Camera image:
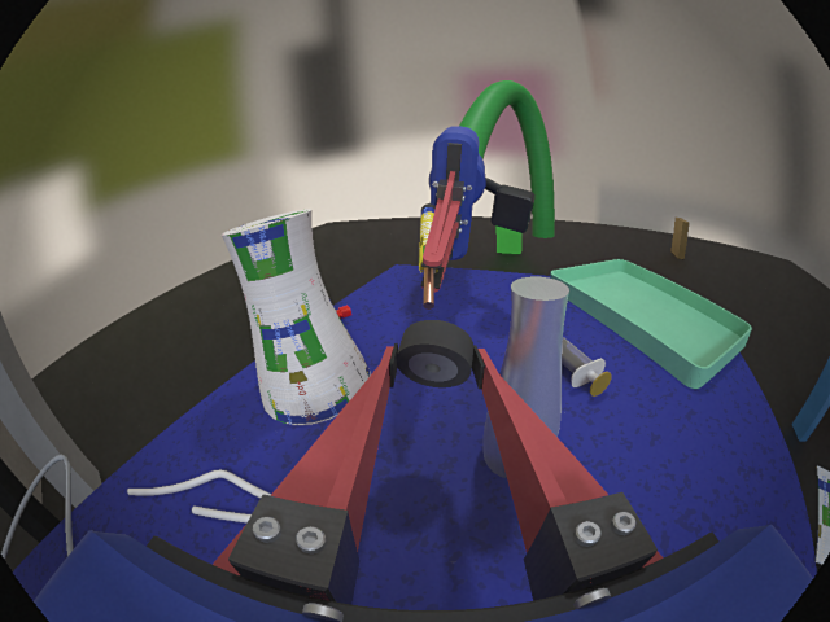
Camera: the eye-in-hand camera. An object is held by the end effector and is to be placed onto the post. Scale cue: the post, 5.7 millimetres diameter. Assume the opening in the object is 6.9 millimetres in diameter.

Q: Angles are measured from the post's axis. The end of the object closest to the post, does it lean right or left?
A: It leans right.

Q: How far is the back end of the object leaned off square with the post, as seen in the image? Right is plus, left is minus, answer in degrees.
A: -10°

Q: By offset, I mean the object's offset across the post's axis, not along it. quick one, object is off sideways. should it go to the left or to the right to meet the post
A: to the left

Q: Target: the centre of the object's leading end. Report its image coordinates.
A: [438, 343]

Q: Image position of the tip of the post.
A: [428, 305]

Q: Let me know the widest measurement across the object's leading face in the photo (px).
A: 72

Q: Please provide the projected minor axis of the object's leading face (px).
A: 44

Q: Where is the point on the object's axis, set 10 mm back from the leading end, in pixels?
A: [434, 360]

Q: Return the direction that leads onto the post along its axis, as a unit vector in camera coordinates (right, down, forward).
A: [0.04, -0.72, 0.69]

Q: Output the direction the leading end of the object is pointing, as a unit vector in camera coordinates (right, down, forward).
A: [0.21, -0.70, 0.68]

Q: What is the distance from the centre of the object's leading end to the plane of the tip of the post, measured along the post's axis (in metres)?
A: 0.0243

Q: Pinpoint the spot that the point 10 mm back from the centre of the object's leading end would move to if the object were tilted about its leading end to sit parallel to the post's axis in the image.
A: [438, 360]

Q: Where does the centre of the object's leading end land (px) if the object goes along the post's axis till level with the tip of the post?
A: [437, 306]
